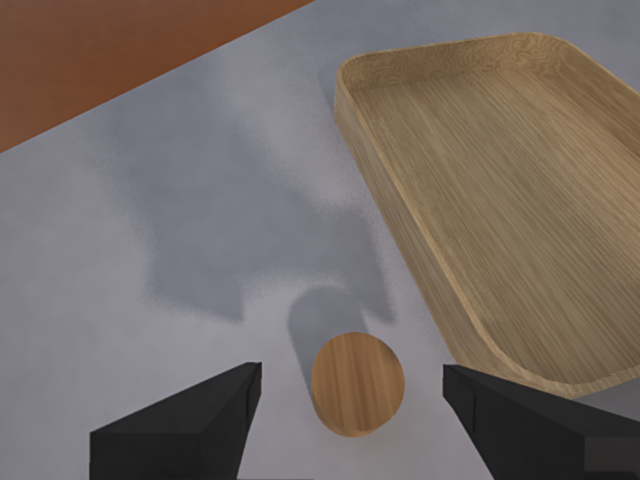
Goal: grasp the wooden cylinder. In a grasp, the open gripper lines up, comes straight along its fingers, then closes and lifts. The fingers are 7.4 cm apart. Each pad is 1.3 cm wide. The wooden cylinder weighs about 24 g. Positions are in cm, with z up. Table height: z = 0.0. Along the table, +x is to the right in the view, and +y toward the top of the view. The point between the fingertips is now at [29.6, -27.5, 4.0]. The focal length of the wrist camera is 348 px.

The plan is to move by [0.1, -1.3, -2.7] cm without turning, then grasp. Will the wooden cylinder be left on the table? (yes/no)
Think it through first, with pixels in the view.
Open fingertips: [267, 422] and [431, 424]
Their height above the table: 1.3 cm
Way in: clear.
The fingers overlap it by 1.7 cm from their tips.
Width at the pads: 4.0 cm
Once gripped, the pads press on it head-on.
Weight: about 24 g
Center of mass: [354, 385]
The pads can hold that.
Answer: no

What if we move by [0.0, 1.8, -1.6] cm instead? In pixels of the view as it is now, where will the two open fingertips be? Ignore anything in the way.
[269, 344] and [424, 346]

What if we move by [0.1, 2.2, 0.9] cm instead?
[265, 318] and [440, 321]
